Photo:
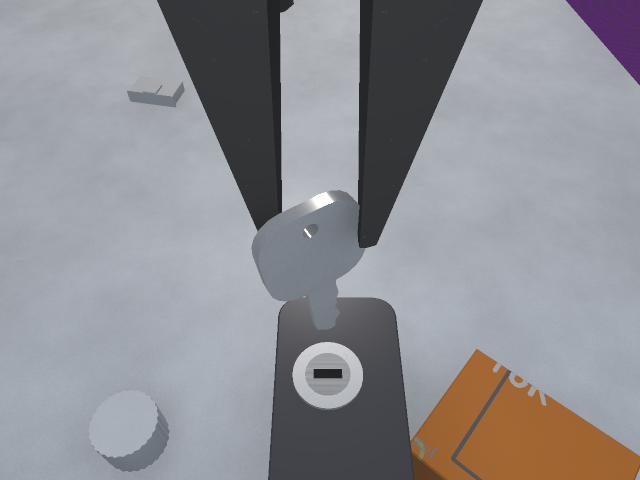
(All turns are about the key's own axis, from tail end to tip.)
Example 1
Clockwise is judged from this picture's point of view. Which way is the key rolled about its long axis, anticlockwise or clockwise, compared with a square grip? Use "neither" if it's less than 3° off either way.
Anticlockwise
